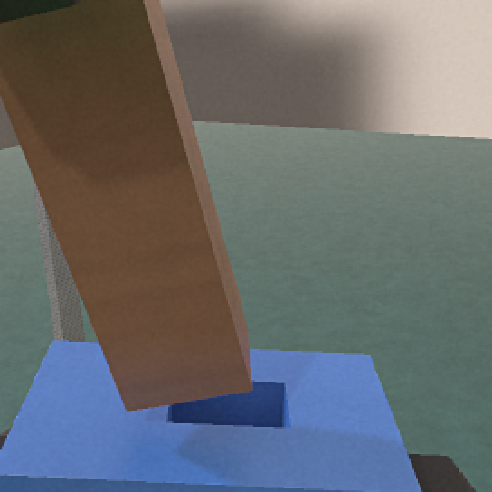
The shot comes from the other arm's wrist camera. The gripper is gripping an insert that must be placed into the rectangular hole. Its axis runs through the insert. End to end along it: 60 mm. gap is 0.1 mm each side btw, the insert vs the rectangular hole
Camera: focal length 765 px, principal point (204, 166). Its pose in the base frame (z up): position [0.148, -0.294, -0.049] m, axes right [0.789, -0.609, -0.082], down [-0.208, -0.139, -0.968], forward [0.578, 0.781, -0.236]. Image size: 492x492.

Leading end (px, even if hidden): (191, 373)
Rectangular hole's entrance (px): (228, 401)
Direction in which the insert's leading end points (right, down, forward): [0.23, 0.85, 0.48]
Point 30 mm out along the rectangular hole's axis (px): (239, 162)
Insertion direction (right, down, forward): [-0.03, 0.97, 0.25]
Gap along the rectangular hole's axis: 5.7 mm
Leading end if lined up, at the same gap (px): (230, 359)
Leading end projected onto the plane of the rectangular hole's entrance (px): (189, 417)

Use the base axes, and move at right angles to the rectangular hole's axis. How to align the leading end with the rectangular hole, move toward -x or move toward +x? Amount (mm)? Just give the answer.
5.9 mm +x

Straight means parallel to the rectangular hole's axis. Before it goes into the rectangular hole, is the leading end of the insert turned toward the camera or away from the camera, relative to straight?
away

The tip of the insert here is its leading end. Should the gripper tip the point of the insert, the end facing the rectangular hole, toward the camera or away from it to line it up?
Toward the camera

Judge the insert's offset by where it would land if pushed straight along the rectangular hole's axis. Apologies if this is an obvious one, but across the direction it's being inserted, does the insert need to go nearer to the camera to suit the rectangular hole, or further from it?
further

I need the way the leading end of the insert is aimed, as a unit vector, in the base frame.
[0.28, 0.12, -0.95]

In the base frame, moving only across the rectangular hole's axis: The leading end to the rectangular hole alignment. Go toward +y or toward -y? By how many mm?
0.0 mm

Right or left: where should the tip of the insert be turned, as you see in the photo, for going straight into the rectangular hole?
left

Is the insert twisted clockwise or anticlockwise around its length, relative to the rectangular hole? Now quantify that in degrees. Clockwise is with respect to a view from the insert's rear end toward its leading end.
0°

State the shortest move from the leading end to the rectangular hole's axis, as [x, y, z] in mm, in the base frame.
[5.9, 0.0, -0.5]
